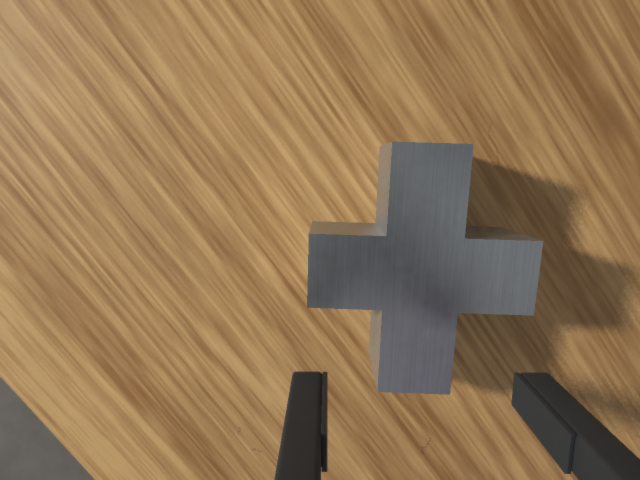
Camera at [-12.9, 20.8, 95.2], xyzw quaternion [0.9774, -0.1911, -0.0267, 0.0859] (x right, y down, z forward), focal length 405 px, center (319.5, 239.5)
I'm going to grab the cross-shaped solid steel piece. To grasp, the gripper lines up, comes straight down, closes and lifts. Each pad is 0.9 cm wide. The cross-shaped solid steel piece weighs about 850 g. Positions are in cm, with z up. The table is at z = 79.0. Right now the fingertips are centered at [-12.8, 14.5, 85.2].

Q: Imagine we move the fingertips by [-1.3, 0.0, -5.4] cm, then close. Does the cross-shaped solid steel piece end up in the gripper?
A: No

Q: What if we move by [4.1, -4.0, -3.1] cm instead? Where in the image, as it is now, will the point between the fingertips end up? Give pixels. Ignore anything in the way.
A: [549, 397]
